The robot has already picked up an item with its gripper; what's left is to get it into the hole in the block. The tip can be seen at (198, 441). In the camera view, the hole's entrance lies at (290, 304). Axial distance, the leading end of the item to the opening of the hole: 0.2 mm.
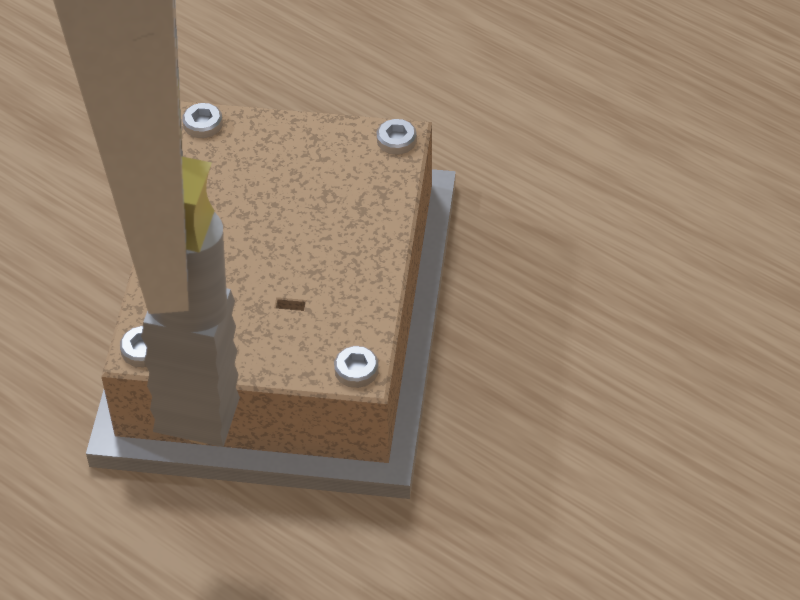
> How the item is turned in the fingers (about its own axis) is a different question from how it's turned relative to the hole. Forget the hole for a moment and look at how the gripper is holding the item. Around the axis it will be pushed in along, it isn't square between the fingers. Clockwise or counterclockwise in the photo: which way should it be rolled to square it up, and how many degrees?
counterclockwise, 18.2 degrees
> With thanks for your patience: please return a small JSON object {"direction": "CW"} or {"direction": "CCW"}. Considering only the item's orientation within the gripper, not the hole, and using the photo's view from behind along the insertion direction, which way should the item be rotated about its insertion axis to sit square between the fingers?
{"direction": "CCW"}
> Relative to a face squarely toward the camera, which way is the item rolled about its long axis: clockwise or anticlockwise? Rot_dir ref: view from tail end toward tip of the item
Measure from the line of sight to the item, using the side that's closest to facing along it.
Clockwise
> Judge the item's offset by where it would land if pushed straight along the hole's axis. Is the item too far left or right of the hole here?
left
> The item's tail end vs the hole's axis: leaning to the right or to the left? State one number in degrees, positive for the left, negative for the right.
-2.5
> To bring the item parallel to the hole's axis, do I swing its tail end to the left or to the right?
Left
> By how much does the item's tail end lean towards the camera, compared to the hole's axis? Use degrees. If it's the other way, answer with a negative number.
3.5
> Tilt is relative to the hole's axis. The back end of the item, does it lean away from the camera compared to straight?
No
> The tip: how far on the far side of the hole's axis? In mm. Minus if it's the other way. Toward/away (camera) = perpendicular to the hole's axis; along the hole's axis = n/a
-24
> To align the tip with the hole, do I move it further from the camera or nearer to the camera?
Further
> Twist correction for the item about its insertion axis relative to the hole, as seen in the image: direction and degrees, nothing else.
counterclockwise 5.5°
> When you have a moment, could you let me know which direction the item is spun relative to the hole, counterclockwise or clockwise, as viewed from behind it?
Clockwise
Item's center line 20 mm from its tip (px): (192, 367)
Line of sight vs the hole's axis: 39.0 degrees
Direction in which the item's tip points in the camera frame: [-0.04, 0.59, 0.81]
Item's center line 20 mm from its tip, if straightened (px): (185, 361)
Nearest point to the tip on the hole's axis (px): (290, 303)
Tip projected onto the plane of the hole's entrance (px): (199, 442)
